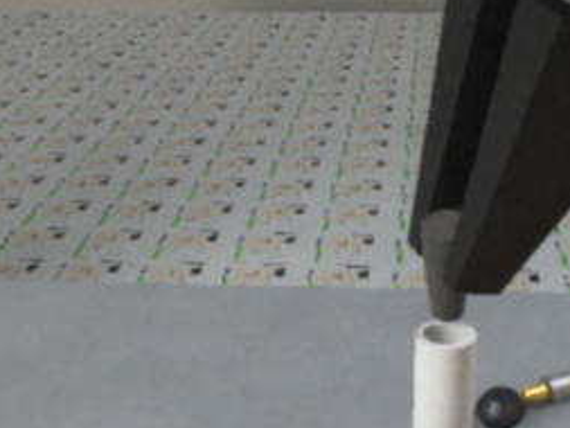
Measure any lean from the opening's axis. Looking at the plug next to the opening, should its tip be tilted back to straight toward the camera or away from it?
Its tip should be tilted back toward the camera.
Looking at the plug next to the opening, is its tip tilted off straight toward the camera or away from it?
Its tip is tilted off away from the camera.
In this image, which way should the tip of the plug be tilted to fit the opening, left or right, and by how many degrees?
Left, 2 degrees
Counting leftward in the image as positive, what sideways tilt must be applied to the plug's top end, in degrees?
-2°
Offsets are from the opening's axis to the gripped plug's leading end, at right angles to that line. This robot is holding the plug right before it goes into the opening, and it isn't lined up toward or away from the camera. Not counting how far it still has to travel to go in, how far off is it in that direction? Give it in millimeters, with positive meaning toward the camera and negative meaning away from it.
-4.5 mm
